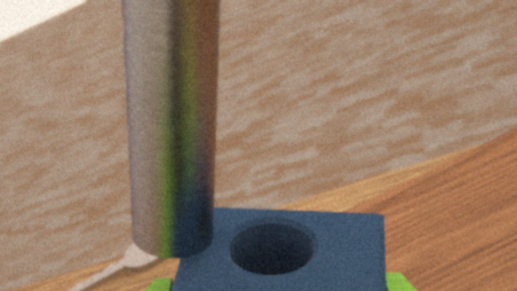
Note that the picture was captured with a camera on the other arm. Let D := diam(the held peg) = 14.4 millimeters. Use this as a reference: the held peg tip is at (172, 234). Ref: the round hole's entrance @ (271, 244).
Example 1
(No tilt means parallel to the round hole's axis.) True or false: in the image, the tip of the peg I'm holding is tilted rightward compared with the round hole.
False
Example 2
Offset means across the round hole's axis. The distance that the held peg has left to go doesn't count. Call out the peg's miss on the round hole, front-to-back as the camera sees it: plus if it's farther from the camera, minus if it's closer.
+4 mm
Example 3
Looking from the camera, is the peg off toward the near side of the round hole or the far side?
Far side
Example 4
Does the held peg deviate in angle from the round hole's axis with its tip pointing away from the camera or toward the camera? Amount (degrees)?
Toward, 2.0 degrees
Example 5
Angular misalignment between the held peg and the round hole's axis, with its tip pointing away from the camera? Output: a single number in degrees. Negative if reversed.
-2.0
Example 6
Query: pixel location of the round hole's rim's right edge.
(313, 241)
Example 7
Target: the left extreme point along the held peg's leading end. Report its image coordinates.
(132, 234)
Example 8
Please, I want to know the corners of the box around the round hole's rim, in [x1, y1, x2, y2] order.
[228, 219, 313, 271]
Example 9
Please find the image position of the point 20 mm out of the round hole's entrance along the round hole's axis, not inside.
(269, 146)
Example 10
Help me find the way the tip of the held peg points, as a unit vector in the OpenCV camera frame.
[-0.08, 0.78, 0.62]
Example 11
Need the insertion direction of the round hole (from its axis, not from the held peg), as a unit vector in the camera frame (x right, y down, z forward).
[0.01, 0.76, 0.65]
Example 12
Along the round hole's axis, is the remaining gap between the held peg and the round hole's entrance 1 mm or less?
Yes
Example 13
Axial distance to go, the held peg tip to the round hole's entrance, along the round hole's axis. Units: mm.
1 mm
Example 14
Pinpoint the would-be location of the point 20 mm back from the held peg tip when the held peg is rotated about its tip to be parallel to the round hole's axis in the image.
(160, 136)
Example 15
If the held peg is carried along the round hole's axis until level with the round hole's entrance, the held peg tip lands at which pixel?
(173, 238)
